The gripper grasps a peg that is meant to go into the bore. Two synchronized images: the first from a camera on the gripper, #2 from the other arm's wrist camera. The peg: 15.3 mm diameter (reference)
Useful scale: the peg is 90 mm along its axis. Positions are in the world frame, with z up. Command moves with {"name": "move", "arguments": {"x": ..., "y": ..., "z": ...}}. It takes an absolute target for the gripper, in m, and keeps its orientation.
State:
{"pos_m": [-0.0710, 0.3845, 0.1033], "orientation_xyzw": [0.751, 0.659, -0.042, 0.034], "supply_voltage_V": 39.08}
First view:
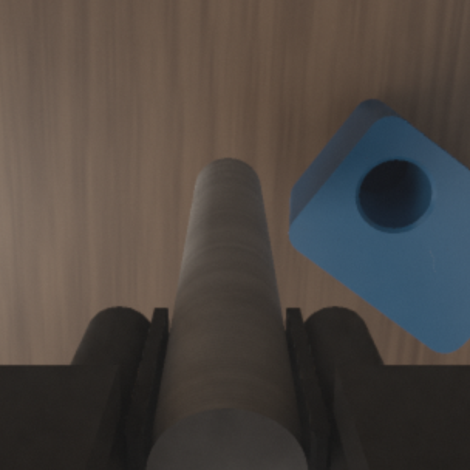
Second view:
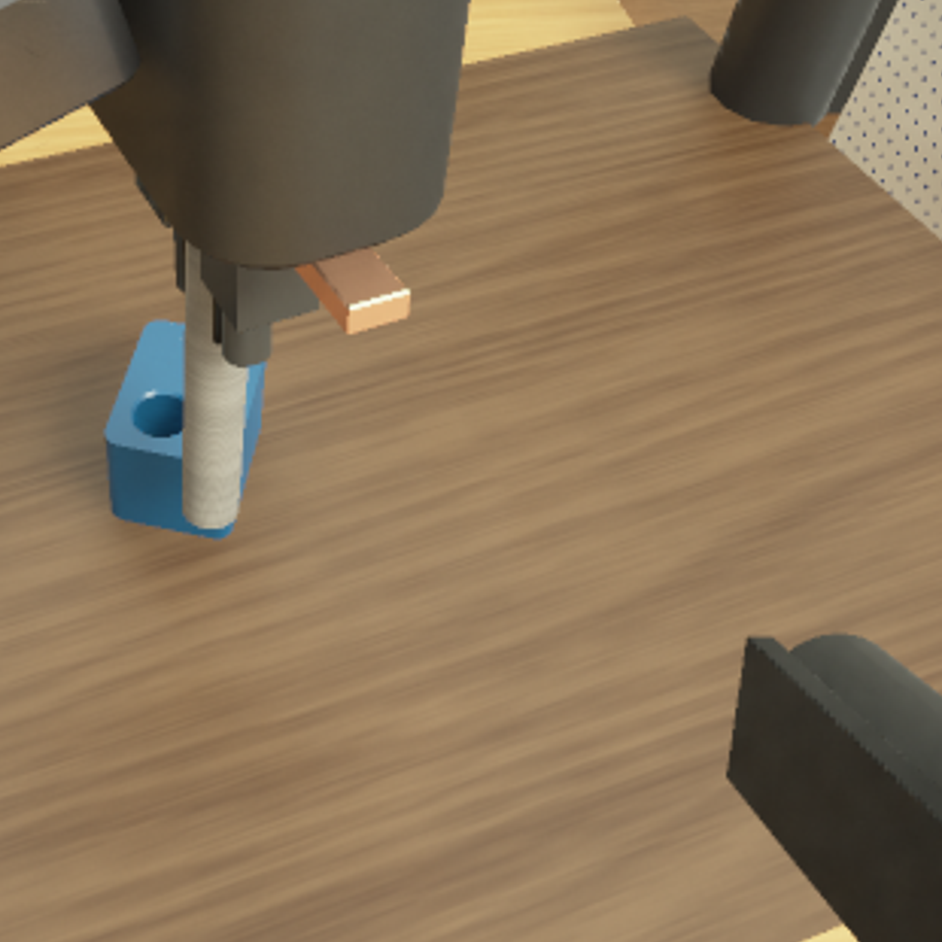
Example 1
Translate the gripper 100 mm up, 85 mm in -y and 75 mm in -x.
{"name": "move", "arguments": {"x": -0.1460, "y": 0.2995, "z": 0.2033}}
